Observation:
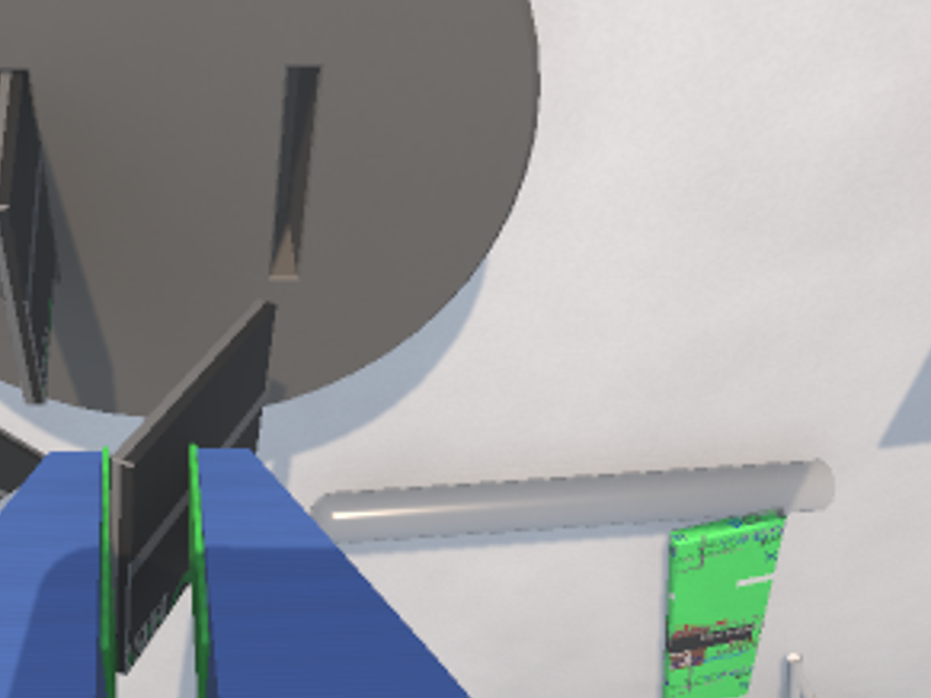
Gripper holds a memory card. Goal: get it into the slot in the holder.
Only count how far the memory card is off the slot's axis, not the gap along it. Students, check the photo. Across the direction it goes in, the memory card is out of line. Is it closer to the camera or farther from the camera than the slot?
Farther
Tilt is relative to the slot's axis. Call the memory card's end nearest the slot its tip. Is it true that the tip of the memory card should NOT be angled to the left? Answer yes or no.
no
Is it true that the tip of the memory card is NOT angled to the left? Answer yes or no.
yes
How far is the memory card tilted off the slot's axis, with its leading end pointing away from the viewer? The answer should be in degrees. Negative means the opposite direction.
21.8
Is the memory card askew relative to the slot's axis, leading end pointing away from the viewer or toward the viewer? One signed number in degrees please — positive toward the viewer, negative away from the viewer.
-21.8
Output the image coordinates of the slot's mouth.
(293, 183)
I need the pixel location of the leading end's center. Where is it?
(254, 402)
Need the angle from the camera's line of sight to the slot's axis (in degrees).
36.2
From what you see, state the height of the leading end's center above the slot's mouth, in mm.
15.5
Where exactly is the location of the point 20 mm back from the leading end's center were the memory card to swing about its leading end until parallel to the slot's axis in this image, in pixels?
(270, 555)
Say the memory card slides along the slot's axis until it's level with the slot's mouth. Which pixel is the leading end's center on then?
(244, 304)
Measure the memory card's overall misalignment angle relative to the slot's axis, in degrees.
31.3
